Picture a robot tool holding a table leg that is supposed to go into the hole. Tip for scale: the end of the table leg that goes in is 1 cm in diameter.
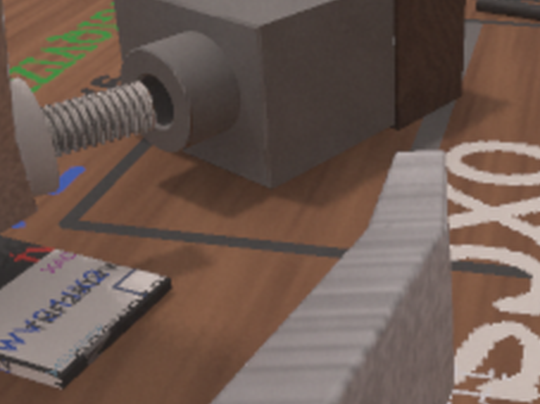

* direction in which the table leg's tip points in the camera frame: [0.78, -0.29, 0.55]
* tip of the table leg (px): (145, 105)
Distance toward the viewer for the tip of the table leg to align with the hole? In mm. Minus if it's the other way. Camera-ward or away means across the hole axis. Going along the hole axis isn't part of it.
-17
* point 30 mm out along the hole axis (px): (25, 151)
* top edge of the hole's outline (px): (143, 77)
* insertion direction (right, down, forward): [0.59, -0.36, 0.72]
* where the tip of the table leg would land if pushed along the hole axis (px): (198, 85)
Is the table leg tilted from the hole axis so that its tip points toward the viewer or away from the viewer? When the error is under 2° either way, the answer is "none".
toward
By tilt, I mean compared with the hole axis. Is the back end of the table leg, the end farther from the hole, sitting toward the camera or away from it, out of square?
Away from it
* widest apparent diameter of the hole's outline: 54 px
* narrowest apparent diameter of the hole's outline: 29 px
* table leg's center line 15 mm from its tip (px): (66, 127)
